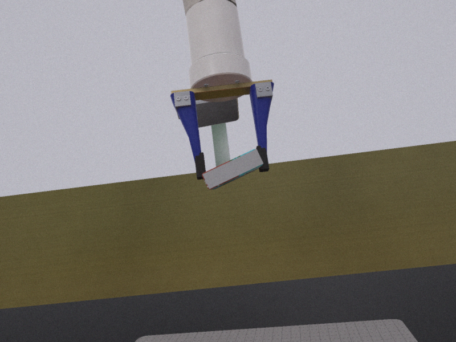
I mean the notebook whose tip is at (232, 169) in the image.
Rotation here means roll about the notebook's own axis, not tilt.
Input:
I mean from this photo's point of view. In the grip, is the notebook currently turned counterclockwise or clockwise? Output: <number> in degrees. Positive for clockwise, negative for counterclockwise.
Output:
-18

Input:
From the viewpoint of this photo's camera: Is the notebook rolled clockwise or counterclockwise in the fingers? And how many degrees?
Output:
counterclockwise, 18°
